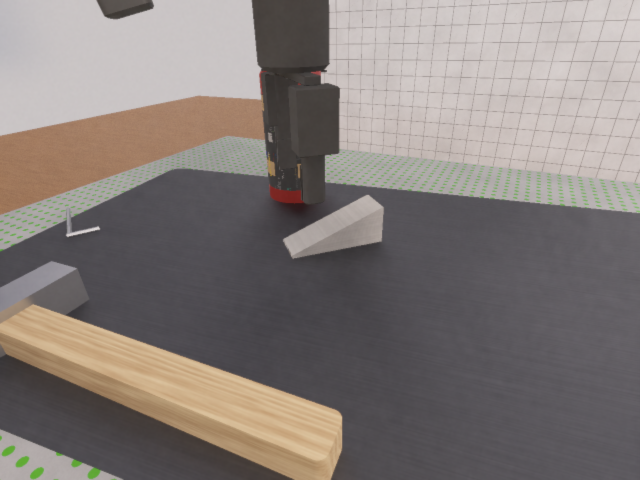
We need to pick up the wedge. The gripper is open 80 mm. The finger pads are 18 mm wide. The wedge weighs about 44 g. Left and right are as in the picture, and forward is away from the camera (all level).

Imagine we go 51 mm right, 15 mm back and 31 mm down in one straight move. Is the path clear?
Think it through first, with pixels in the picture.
Path of the gripper's tip: [298, 182] to [356, 220]
Height above the table: 53 mm to 22 mm
Nothing is in the way.
Answer: Yes
